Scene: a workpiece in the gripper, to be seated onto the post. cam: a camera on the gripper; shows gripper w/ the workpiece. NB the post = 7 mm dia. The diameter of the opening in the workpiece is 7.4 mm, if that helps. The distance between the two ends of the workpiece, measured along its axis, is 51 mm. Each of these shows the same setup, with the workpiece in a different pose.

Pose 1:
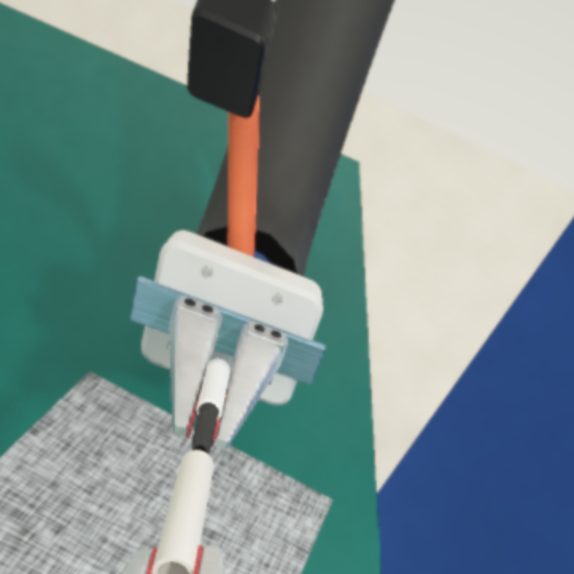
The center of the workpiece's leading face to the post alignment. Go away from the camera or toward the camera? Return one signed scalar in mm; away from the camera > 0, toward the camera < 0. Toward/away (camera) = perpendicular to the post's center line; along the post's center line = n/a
0.0

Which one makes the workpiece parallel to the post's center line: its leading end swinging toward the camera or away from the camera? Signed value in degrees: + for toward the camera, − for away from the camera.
0

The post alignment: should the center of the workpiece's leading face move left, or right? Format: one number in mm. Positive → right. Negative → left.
0.0

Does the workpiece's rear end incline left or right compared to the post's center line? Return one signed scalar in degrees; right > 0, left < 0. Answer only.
0
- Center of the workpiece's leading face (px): [197, 464]
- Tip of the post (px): [200, 450]
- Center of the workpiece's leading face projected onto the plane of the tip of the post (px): [200, 450]
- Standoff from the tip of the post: 8.6 mm

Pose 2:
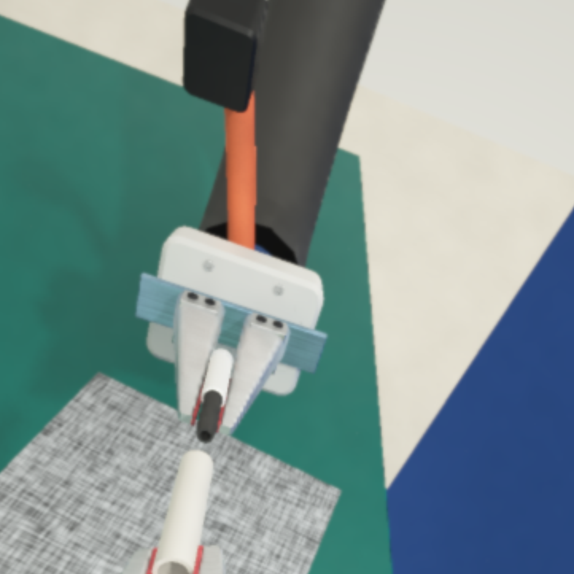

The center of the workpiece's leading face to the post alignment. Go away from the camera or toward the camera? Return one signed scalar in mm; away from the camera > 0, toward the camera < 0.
-1.4

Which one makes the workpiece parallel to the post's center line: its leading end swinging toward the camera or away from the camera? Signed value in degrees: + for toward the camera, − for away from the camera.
0

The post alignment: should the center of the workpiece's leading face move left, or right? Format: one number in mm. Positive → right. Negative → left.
+0.6

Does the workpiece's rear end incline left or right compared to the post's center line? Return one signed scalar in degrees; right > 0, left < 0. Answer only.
0
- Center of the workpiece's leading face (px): [197, 464]
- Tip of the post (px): [205, 435]
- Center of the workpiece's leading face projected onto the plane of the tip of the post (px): [202, 439]
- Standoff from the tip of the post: 16.3 mm

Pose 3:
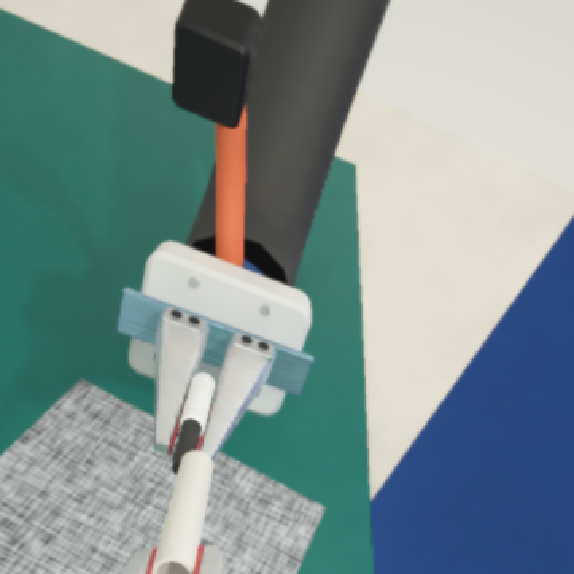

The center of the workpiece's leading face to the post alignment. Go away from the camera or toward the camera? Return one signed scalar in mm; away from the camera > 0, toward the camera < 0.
+5.1

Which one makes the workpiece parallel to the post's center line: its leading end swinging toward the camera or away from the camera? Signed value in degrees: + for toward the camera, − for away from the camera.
0

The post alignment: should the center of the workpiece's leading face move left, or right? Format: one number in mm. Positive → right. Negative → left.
-4.4

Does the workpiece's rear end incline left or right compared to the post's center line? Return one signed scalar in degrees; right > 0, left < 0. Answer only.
0
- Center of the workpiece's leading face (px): [197, 464]
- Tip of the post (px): [180, 469]
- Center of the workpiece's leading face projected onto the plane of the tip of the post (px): [198, 459]
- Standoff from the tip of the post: 3.1 mm
